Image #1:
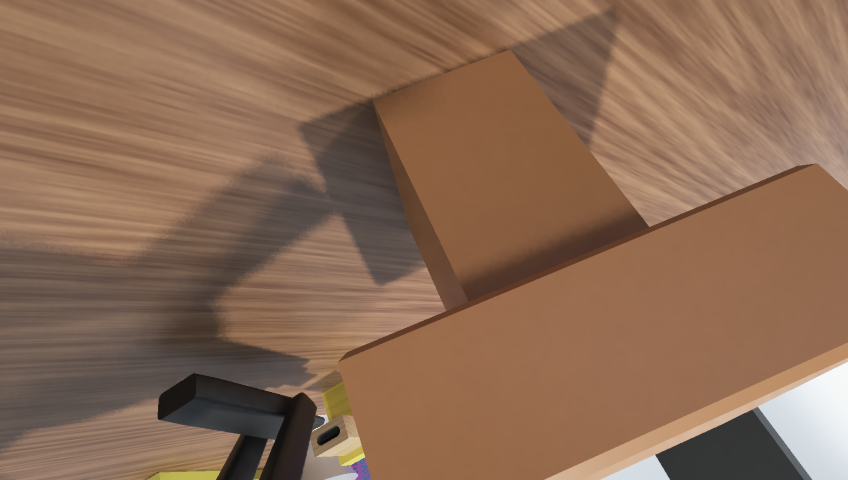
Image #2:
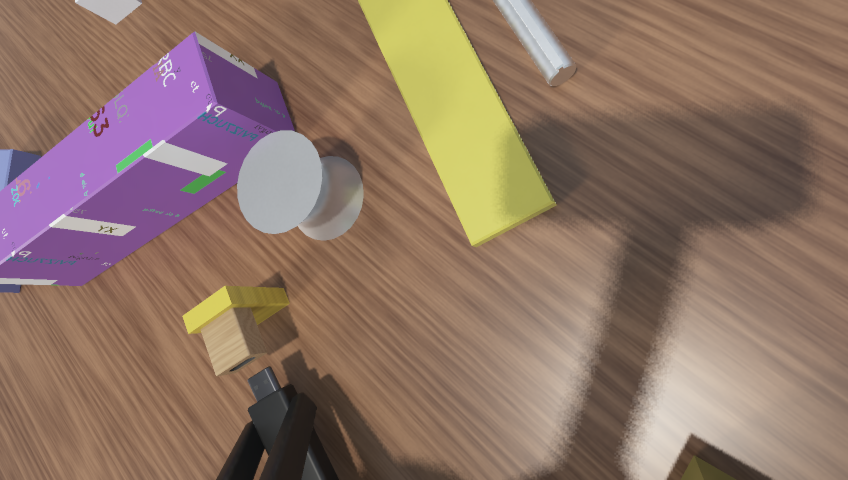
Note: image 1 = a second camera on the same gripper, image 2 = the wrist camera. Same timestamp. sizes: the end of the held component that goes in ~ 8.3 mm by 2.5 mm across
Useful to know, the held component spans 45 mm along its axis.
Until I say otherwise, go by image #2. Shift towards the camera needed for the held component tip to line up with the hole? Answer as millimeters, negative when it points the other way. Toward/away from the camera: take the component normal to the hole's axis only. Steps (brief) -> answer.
Image #2: tip at (258, 372), hole at (242, 364)
Image #1: tip at (314, 425), hole at (328, 435)
Let g be the gap along the axis, d the offset away from image #2's camera, and s the offset to the right in image #2
s ≈ 3.2 mm
In image #2 it looks 3.9 mm out along the axis: 0.97 g + 0.22 d = 3.9
In image #1 it looks -2.7 mm across the axis (down is positive): -0.96 d - 0.29 s = -2.7
Solving: g = 3.6 mm, d = 1.8 mm
Answer: 1.8
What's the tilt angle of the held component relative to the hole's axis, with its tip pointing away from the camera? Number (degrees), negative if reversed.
-5
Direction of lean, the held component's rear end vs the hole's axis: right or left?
Right
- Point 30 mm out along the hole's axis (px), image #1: (251, 434)
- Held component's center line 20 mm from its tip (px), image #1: (262, 414)
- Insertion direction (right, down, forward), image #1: [0.47, 0.34, 0.82]
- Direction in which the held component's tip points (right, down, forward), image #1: [0.51, 0.43, 0.75]
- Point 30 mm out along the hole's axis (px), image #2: (281, 472)
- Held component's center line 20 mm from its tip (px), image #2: (290, 439)
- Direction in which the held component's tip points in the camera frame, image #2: [-0.49, -0.85, 0.18]
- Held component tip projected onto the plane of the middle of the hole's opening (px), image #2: (254, 361)
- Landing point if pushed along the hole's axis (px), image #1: (322, 425)
